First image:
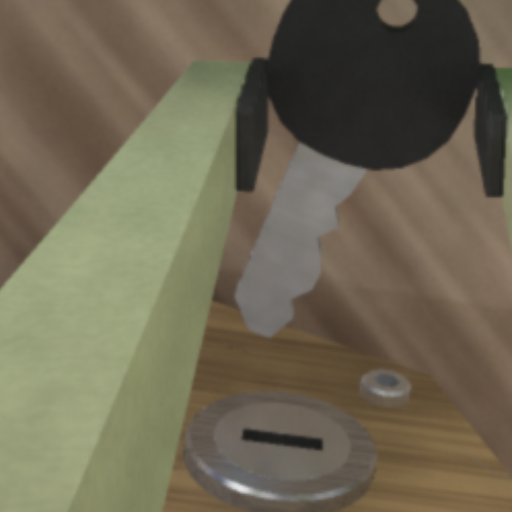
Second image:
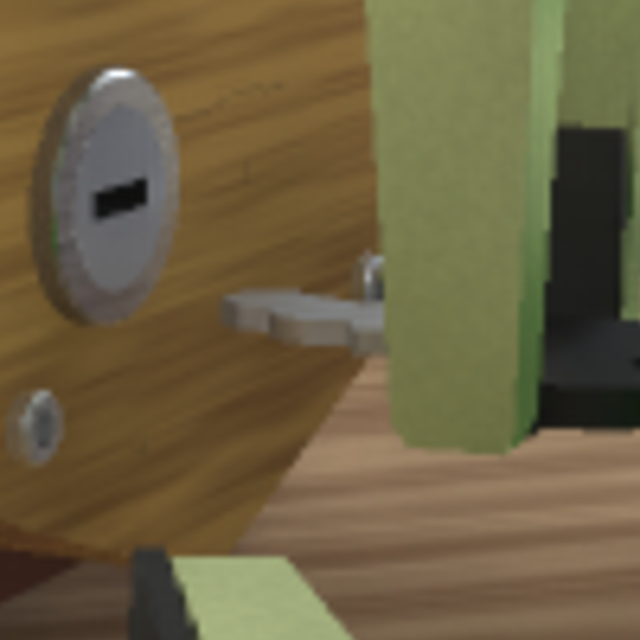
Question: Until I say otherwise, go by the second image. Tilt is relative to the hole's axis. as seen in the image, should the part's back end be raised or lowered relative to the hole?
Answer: it should be raised.
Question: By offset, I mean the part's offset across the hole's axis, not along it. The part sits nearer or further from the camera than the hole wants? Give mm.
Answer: Further, 6 mm.
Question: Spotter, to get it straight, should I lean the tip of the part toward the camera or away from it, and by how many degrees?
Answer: Toward the camera, 13°
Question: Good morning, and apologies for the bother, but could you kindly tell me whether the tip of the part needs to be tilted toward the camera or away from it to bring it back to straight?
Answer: Toward
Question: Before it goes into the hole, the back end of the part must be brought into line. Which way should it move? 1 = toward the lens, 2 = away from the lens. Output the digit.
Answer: 2
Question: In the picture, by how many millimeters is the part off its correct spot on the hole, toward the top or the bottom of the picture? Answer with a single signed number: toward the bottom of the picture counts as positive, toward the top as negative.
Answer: +7 mm
